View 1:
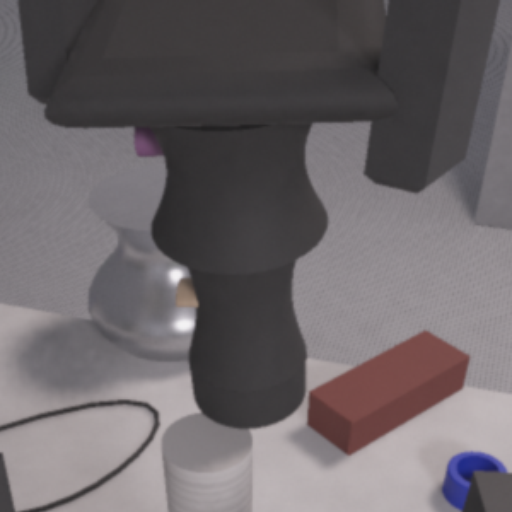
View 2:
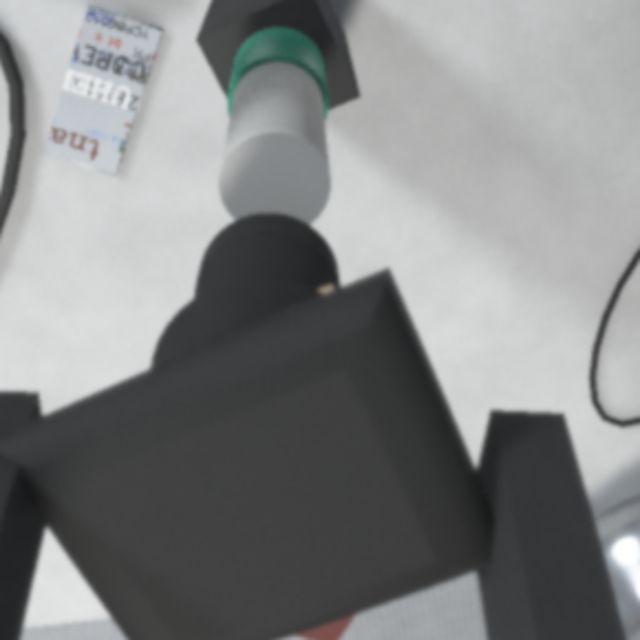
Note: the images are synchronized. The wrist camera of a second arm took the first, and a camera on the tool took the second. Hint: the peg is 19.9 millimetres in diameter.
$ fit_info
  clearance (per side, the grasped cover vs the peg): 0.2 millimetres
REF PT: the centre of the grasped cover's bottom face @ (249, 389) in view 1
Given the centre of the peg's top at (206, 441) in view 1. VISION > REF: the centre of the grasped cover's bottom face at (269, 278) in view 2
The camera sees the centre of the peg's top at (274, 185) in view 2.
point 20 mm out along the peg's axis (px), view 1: (202, 365)
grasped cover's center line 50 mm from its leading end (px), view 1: (236, 183)
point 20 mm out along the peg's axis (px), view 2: (273, 230)
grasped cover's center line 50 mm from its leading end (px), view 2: (262, 409)
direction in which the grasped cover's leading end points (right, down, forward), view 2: [0.02, -0.50, 0.87]
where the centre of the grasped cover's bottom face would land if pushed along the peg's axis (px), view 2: (269, 273)
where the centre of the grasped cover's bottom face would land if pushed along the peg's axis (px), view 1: (249, 398)

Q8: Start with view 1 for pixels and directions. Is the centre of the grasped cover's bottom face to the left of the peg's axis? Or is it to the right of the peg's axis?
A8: right

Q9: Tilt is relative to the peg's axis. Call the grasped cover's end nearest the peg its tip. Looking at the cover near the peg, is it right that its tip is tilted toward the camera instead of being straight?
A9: No

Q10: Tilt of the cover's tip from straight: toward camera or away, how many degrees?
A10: Away, 5°

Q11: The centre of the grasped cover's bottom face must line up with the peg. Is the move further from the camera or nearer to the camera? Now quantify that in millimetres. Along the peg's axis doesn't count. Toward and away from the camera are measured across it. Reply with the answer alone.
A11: nearer, 14 mm

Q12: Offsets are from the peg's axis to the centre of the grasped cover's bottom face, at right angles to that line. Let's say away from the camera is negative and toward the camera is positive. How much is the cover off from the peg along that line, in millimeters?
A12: -14 mm

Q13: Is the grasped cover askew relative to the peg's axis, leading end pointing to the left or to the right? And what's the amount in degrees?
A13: right, 3°

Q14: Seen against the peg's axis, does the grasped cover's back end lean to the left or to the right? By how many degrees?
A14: left, 3°
